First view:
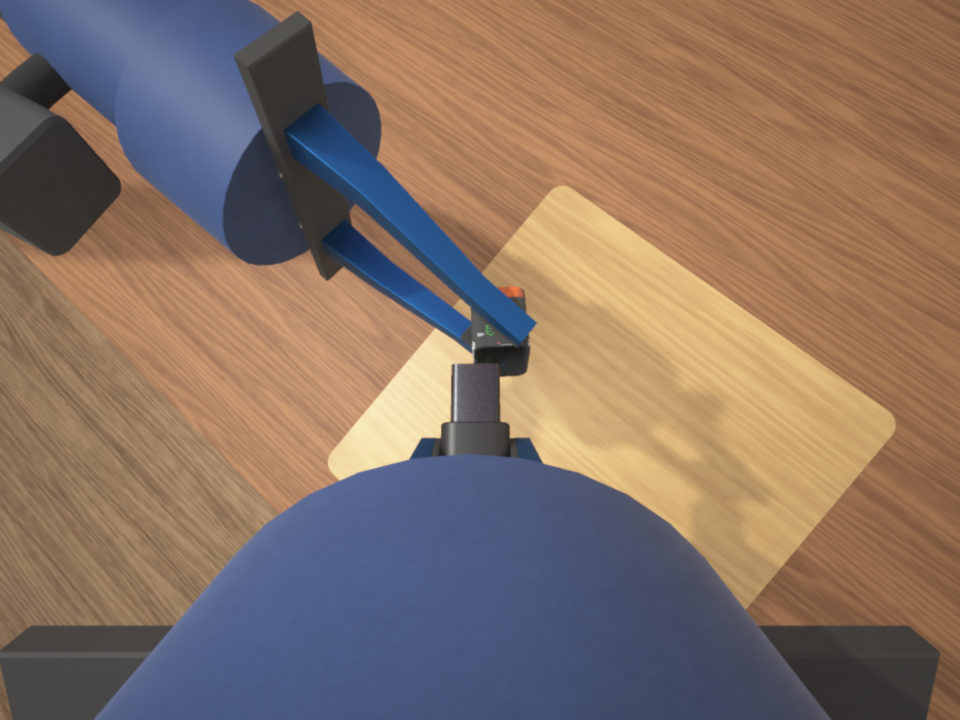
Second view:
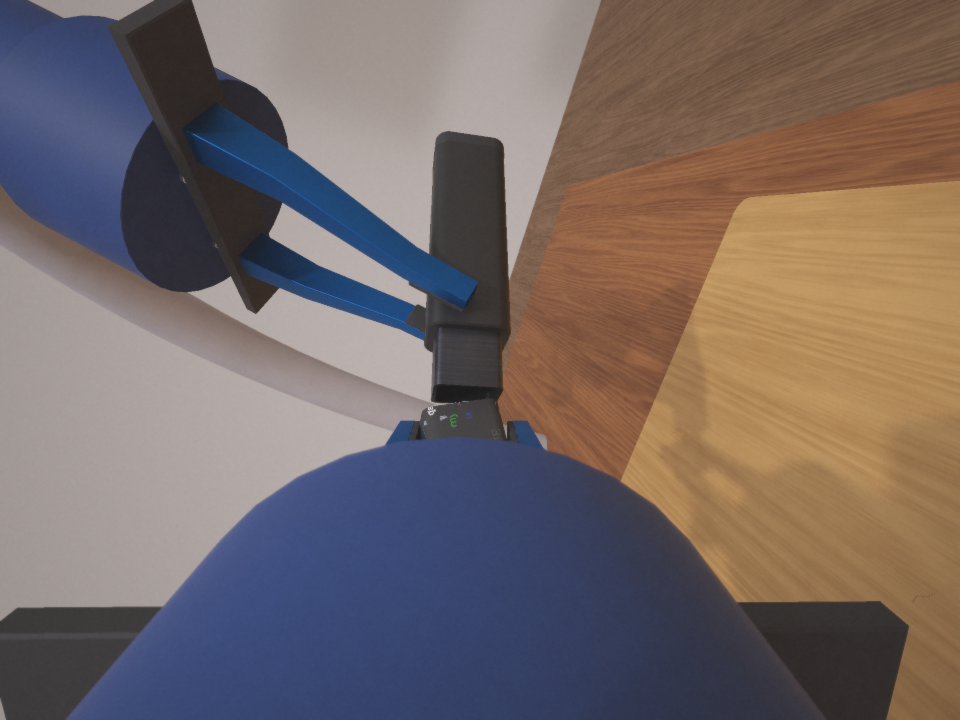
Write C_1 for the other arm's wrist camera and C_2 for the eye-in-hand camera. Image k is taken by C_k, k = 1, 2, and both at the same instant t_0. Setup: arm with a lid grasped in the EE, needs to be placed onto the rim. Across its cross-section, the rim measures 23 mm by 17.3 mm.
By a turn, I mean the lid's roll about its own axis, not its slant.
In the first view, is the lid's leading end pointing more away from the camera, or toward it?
Toward
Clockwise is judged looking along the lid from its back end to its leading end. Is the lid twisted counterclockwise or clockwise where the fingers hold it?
Clockwise
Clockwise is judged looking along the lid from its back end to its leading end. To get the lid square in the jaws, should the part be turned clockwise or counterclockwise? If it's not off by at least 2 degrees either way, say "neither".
Counterclockwise
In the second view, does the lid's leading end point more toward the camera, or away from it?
Away
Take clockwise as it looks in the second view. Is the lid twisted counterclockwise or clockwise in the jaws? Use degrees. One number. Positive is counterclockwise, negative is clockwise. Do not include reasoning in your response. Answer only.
-10
